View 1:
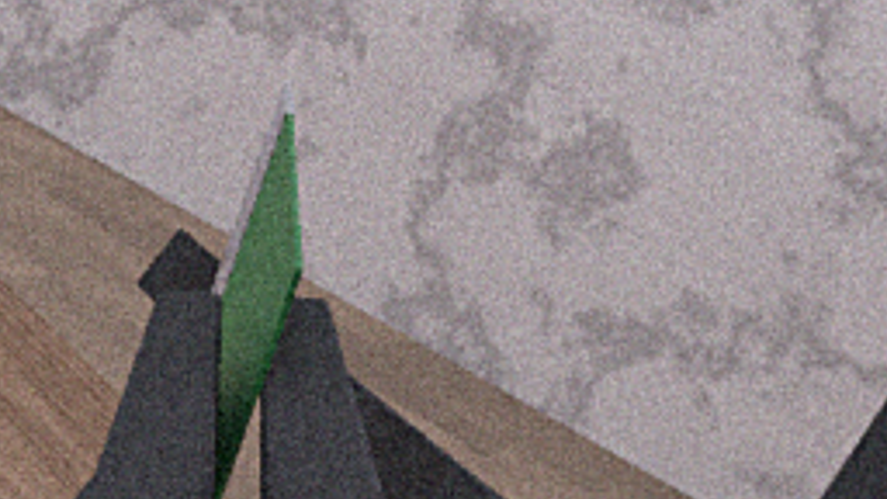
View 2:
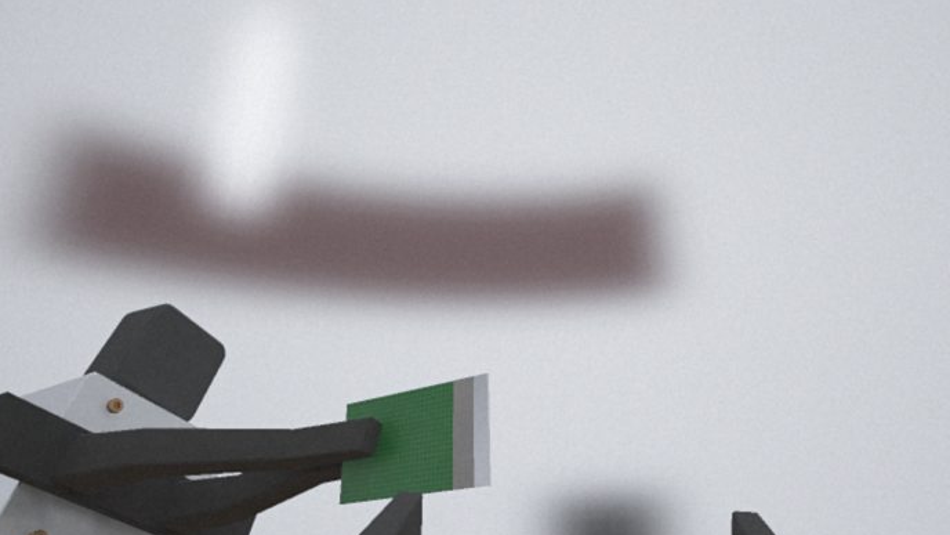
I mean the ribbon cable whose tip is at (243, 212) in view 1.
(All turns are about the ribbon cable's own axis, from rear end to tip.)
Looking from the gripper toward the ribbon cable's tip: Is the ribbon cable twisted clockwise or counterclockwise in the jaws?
clockwise

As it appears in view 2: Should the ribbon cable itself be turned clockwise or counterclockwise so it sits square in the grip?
clockwise

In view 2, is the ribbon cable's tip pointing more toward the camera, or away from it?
toward

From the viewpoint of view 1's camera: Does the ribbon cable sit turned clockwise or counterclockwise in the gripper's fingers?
clockwise
